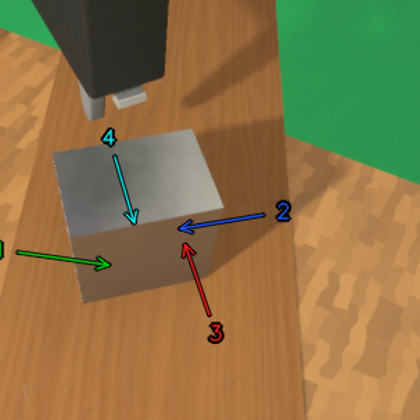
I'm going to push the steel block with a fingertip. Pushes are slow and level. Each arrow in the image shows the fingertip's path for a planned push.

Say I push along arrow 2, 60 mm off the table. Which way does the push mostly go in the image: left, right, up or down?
left

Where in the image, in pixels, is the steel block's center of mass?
(135, 219)

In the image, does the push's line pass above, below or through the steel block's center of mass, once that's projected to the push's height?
Below it

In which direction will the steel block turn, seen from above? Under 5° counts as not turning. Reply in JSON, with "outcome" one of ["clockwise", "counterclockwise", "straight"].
{"outcome": "clockwise"}
